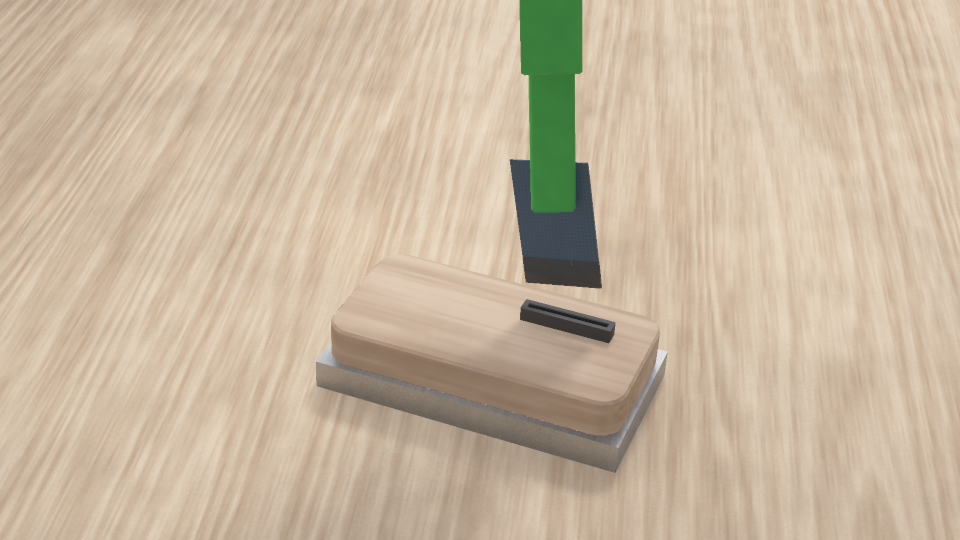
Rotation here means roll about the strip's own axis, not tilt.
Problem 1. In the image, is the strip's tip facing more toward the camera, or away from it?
away
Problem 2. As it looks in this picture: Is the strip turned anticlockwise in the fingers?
no
